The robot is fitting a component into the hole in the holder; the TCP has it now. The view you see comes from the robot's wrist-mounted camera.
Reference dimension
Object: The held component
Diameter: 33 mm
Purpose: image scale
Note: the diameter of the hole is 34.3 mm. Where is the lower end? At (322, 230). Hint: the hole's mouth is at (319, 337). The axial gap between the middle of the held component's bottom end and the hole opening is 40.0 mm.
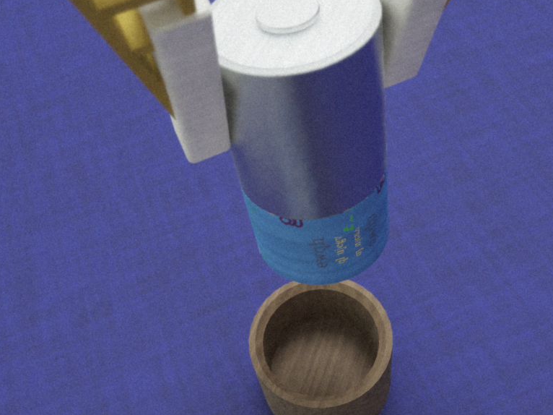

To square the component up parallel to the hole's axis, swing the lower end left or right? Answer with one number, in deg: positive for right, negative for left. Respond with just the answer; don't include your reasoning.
-1

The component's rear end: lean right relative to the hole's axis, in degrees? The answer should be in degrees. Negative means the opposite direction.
-1

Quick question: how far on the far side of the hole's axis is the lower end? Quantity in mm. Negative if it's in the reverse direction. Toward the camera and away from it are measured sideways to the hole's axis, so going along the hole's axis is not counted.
9.2

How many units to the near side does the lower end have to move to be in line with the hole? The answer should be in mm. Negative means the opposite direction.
9.2

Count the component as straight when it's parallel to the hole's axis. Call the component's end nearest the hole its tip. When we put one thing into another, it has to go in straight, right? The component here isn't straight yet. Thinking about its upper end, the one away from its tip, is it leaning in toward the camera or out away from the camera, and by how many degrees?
Out away from the camera, 4 degrees.

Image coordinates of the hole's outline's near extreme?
(327, 393)

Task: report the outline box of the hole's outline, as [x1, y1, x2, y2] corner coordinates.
[261, 286, 378, 393]

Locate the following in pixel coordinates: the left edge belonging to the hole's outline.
(262, 344)

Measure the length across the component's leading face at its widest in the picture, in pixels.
132 px

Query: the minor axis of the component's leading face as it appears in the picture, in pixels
102 px

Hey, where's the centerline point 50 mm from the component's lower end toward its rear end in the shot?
(296, 66)

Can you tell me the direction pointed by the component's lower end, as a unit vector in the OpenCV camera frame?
[0.14, 0.64, 0.75]

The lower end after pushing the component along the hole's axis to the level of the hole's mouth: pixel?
(331, 307)

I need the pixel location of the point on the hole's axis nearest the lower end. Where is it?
(308, 263)

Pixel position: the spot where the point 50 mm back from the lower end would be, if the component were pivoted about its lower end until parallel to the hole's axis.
(304, 76)
